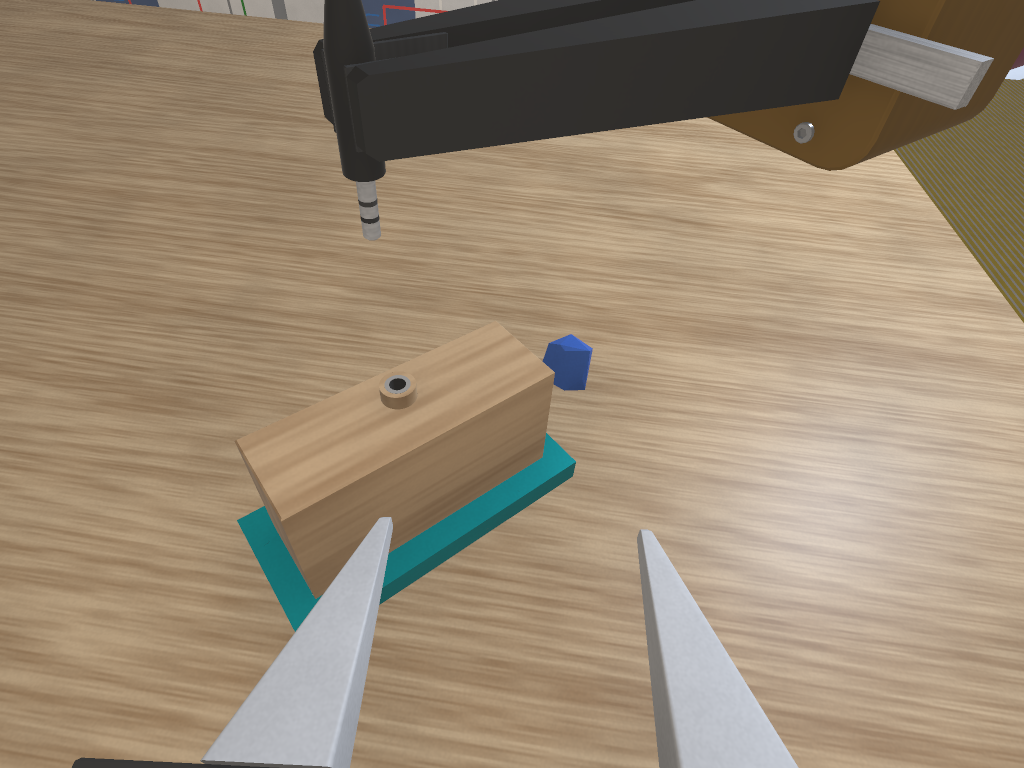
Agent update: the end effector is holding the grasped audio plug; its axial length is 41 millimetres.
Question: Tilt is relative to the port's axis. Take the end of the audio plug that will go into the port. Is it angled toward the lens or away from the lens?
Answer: Away from the lens

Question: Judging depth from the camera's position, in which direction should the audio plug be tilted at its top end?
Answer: Away from the camera's position

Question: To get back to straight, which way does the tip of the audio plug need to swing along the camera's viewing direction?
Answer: Toward the camera

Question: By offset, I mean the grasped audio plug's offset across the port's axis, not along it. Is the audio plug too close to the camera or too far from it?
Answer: Too far

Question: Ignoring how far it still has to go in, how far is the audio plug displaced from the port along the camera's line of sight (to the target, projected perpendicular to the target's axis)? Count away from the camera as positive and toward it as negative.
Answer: +3.0 mm

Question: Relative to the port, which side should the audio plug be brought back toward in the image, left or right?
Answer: Right
